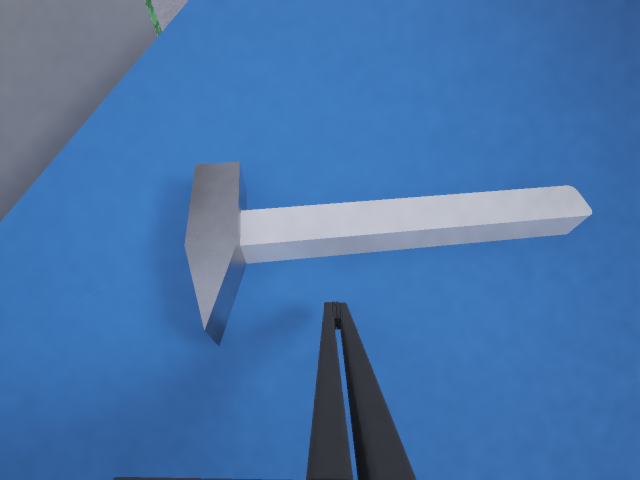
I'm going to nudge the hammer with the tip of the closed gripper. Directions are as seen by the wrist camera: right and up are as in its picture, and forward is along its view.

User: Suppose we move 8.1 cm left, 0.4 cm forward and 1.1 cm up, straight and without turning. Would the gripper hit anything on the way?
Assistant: Yes

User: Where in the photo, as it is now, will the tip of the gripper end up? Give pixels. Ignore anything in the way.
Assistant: (195, 287)

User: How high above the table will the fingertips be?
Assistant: 1.9 cm

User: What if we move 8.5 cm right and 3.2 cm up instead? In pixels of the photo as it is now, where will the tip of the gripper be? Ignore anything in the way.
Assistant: (485, 250)

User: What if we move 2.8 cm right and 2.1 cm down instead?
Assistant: (384, 344)

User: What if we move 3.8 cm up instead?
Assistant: (335, 240)
